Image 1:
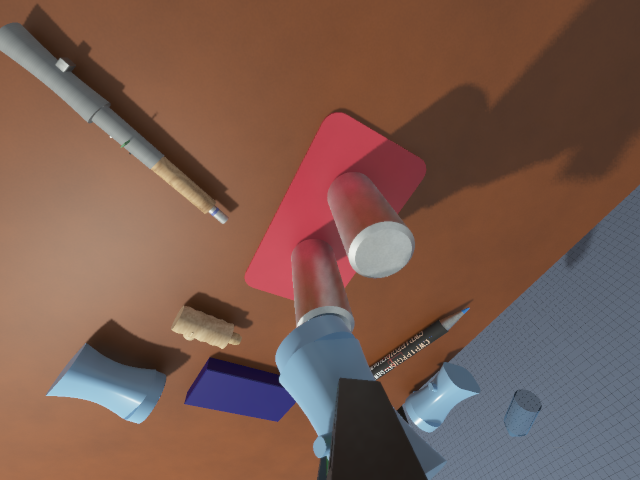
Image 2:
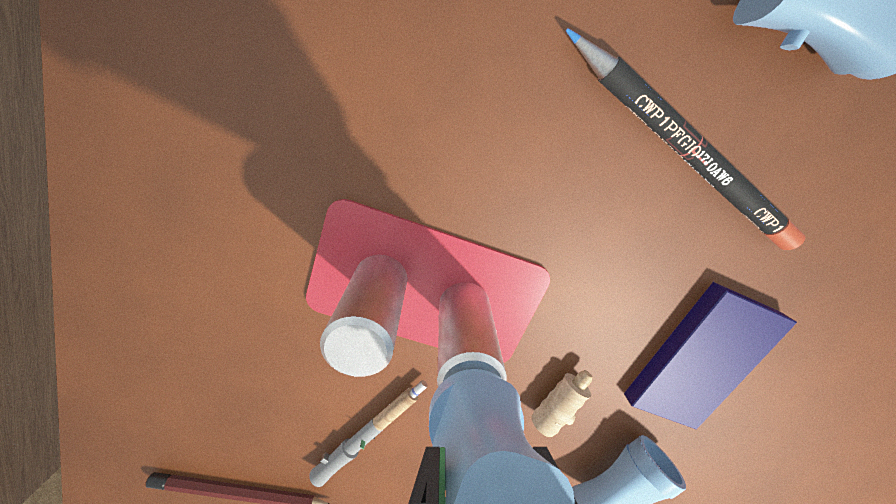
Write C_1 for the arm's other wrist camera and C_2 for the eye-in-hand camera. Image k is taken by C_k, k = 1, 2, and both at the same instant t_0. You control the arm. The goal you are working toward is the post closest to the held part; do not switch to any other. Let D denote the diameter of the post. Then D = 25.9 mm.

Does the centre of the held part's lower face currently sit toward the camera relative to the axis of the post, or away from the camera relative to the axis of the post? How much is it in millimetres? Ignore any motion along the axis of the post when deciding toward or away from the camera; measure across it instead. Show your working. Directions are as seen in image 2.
Image 2: leading end at (473, 413), post at (472, 384)
Image 1: leading end at (311, 343), post at (326, 331)
Let g be the gap along the axis, d the offset away from image 2's camera, and s the offset to the right in image 2
s ≈ -0.5 mm
In image 2 it looks 9.6 mm out along the axis: 0.68 g + 0.74 d = 9.6
In image 1 it looks -7.0 mm across the axis (right is positive): -0.98 d - 0.18 s = -7.0
Solving: g = 6.2 mm, d = 7.2 mm
So: 7.2 mm away

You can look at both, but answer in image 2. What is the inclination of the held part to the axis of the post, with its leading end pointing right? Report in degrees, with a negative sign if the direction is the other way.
-4

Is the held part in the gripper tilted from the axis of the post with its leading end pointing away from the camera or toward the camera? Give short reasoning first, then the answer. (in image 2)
If it were straight, the held part would be seen about 47° from end-on
It's seen about 26° from end-on
Its tail end leans 47 - 26 = 21° toward the camera, so its leading end points away from the camera
So: away

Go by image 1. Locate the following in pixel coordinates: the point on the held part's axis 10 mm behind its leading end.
(323, 363)

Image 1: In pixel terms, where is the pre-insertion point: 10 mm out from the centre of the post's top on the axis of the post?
(330, 350)

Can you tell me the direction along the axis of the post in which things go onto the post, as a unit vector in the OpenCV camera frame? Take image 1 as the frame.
[-0.13, -0.52, 0.84]

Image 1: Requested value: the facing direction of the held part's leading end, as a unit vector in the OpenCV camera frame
[-0.47, -0.53, 0.70]

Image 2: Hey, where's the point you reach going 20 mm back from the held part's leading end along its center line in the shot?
(480, 443)

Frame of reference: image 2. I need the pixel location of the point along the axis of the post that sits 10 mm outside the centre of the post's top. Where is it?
(474, 405)

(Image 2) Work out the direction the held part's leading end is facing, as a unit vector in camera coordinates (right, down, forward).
[-0.04, -0.02, 1.00]

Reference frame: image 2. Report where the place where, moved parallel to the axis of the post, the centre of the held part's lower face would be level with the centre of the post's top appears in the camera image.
(472, 399)

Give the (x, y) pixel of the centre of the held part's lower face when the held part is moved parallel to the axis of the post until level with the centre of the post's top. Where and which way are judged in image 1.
(309, 331)

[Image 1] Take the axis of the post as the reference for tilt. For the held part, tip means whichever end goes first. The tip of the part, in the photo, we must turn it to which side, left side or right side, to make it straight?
right

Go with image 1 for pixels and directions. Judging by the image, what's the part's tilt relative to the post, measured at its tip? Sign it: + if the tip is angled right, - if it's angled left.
-20°
